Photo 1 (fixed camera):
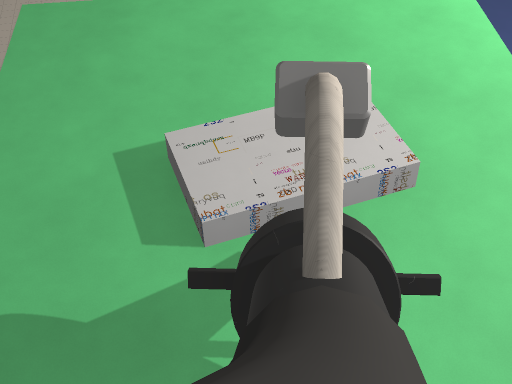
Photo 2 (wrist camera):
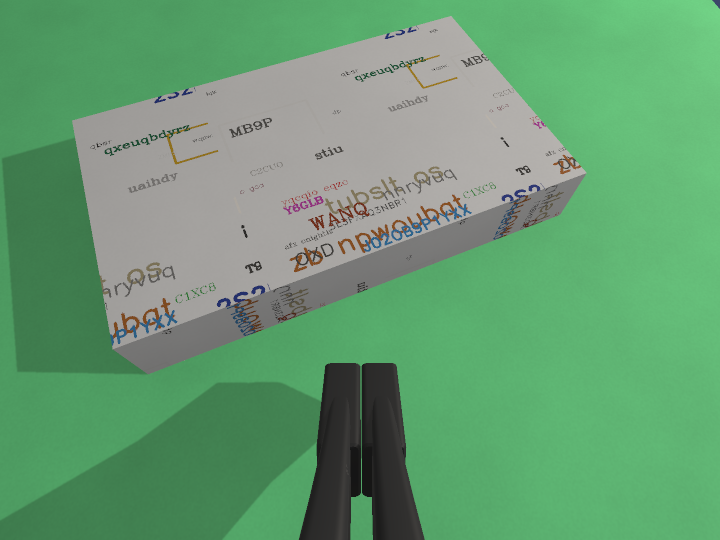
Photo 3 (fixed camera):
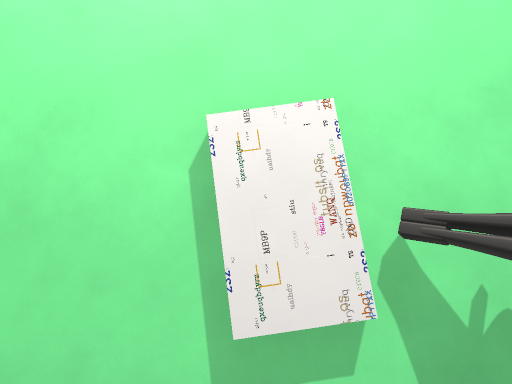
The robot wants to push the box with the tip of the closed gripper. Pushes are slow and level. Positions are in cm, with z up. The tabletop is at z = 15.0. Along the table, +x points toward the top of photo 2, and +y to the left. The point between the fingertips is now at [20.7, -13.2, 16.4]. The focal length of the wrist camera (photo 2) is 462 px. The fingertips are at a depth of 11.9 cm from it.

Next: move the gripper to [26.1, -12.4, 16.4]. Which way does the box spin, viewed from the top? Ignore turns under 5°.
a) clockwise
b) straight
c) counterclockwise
b

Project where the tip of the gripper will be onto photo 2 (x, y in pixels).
[336, 215]
